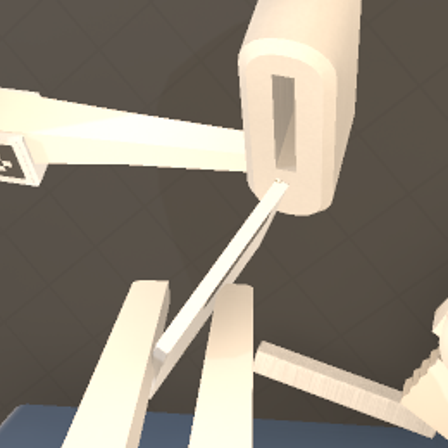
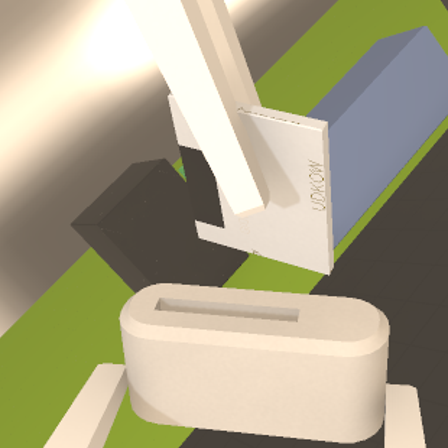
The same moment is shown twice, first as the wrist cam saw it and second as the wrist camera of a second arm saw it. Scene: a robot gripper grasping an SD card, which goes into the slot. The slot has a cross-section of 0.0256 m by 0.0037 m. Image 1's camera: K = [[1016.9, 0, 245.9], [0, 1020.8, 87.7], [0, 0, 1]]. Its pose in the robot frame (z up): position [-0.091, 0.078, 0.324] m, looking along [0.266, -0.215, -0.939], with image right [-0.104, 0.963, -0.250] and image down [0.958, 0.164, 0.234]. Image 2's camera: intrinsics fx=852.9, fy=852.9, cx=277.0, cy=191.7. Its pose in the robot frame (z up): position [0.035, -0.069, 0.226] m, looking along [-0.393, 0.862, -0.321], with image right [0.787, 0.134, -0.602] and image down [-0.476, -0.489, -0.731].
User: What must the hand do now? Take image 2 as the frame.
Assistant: Tilt the SD card's tail end 4 degrees right and 17 degrees farther from the camera, pivoting on its leading end. Twist it 15 degrees counterclockwise, as seen from its tail end. Move the SD card 7.0 mm left and 1.3 mm farther from the camera. Then guide it straight in.
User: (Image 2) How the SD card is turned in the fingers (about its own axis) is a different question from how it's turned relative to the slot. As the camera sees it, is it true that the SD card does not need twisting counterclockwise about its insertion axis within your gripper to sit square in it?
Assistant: No
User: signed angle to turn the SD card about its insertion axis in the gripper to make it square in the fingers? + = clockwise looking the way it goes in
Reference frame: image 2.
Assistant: -16°
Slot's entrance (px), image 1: (284, 126)
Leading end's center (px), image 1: (268, 213)
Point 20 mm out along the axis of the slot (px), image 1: (252, 229)
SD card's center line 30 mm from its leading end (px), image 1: (160, 363)
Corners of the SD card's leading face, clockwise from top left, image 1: (278, 176), (289, 184), (259, 245), (249, 238)
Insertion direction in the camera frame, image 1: [0.26, -0.76, 0.60]
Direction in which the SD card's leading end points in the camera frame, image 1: [0.54, -0.66, 0.52]
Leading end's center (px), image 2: (265, 252)
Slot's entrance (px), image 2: (226, 309)
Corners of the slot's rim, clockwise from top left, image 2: (159, 297), (300, 309), (297, 322), (153, 309)
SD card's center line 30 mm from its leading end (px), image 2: (246, 118)
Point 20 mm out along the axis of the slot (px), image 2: (221, 212)
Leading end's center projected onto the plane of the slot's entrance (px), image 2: (266, 312)
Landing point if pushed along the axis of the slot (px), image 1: (286, 151)
